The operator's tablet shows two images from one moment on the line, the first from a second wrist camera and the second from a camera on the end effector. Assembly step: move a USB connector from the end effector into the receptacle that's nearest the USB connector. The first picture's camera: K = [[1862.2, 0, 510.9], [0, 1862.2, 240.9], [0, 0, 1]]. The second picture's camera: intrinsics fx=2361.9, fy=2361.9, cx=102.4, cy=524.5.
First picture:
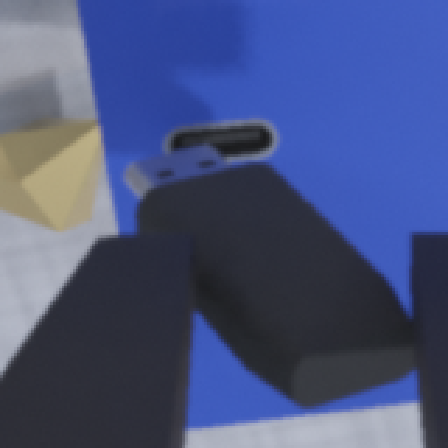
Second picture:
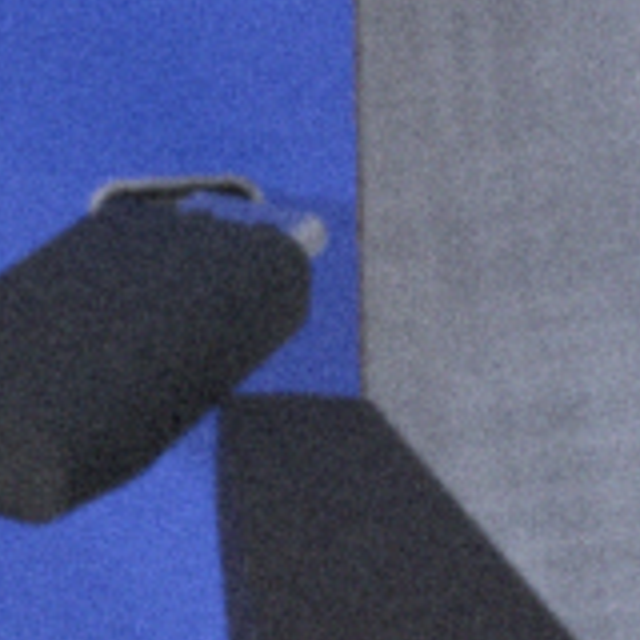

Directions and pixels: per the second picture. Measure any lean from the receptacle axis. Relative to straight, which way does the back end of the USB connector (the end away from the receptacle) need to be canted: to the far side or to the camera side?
Far side
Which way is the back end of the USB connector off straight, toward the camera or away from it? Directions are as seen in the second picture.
Toward the camera, by 4°.
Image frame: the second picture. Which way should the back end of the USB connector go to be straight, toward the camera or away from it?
Away from the camera, by 4°.
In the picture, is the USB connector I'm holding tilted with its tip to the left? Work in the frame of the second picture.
No
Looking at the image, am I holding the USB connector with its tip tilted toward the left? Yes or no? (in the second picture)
No
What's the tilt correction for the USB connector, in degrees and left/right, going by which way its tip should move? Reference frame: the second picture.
24° left
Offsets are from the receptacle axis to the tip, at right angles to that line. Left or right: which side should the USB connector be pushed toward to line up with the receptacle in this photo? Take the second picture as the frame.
left
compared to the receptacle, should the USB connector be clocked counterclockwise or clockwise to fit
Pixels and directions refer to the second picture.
counterclockwise
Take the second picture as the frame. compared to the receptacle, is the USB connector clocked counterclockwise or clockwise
clockwise
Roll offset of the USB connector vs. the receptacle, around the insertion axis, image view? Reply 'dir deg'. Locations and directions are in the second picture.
cw 5
